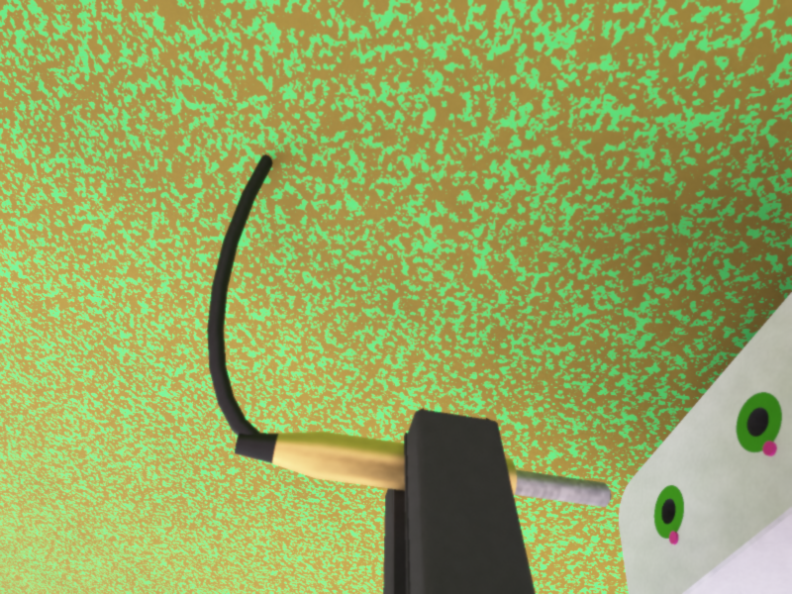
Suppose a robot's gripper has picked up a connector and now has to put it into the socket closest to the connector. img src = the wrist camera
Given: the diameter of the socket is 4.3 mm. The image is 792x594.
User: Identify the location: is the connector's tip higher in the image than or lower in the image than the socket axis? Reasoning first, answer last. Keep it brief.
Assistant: Leading end at (606, 495), socket at (668, 511)
Gap along the axis ≈ 10.3 mm
Pushed straight in, it lands at (665, 515)
Its miss has a component of 5.1 px toward the bottom of the picture
Scale that way ≈ 6.07 px/mm
Offset = 5.1 / 6.07 = 0.8 mm
Final answer: lower
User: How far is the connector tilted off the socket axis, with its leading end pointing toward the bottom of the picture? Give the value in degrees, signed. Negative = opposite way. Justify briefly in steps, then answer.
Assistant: Leading end at (606, 495)
50 mm back along its center line: (318, 454)
If it were straight, that would be at (334, 400)
The difference has a component of 53.2 px toward the bottom of the picture
At about 6.12 px/mm, that's 53.2 / 6.12 = 8.7 mm
Its back end leans asin(8.7 / 50) = 10° that way, so its leading end points toward the top of the picture
Final answer: -10
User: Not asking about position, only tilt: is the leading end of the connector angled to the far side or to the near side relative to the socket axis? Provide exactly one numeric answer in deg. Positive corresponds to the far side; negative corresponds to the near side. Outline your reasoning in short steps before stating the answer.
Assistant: If it were straight, the connector would be seen about 67° from end-on
It's seen about 58° from end-on
Its back end leans 67 - 58 = 9° to the near side, so its leading end points to the far side
Final answer: 9
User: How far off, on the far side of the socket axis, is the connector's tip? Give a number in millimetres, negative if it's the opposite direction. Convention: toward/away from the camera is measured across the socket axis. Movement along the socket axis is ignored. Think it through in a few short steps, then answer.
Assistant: Leading end at (606, 495), socket at (668, 511)
Gap along the axis ≈ 10.3 mm
Pushed straight in, it lands at (665, 515)
Its miss has a component of 2.7 px to the far side
Scale that way ≈ 3.34 px/mm
Offset = 2.7 / 3.34 = 0.8 mm
Final answer: 0.8
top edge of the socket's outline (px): (671, 498)
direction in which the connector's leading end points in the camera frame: [0.98, 0.18, 0.13]
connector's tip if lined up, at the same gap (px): (609, 490)
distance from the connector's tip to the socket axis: 1.2 mm
